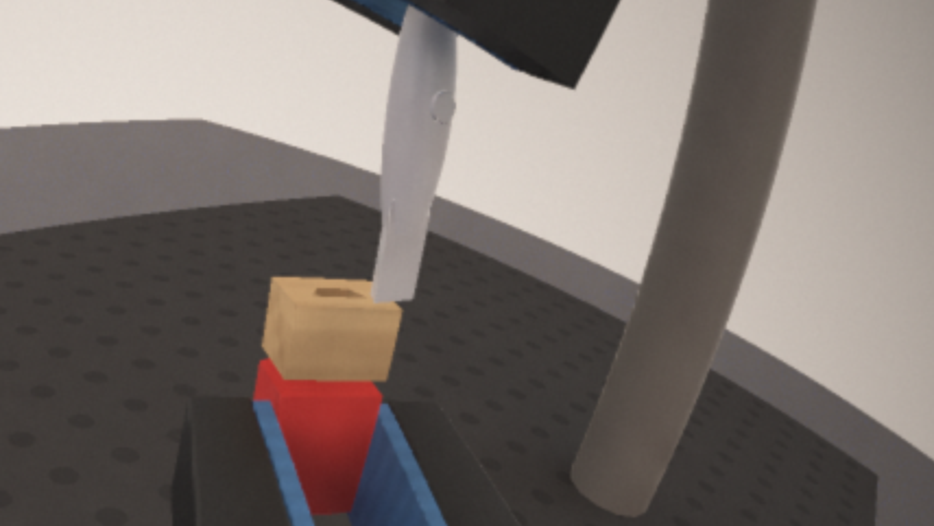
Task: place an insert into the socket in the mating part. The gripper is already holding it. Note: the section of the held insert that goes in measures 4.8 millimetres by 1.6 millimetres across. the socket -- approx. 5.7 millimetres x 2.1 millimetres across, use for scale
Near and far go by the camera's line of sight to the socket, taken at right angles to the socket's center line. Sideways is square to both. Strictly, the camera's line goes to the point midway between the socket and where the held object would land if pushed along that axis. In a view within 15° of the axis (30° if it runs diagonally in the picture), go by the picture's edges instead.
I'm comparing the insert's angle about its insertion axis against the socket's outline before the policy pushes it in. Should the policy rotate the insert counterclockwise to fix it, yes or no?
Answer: No.

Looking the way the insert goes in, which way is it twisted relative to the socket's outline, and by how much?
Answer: Counterclockwise, 16°

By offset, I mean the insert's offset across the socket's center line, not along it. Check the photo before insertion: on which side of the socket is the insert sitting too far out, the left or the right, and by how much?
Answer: The right, 5 mm

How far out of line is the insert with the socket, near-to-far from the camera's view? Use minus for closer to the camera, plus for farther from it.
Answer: -2 mm

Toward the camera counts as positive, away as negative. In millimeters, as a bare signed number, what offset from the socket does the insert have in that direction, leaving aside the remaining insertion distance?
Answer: 2

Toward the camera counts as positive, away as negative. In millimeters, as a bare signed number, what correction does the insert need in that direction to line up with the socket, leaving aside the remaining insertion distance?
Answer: -2
